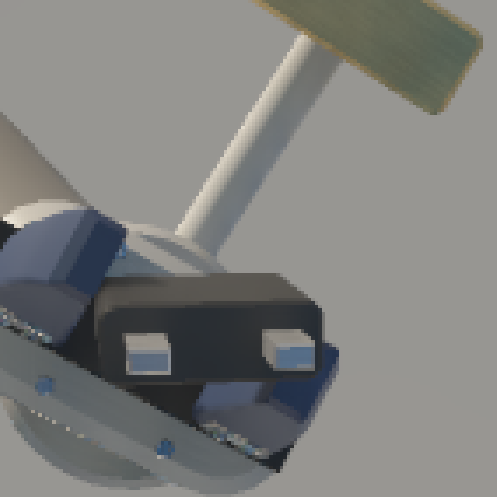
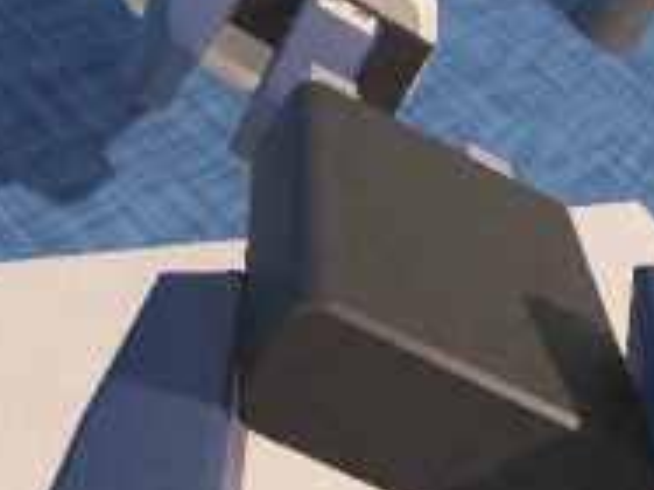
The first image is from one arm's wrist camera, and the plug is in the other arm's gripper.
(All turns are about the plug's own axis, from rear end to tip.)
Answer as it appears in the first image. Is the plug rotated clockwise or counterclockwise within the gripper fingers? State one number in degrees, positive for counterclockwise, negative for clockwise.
31
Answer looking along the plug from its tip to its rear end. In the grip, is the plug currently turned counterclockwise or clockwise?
counterclockwise
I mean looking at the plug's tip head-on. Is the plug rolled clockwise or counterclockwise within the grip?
counterclockwise
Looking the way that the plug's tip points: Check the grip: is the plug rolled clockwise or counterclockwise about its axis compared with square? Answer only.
clockwise
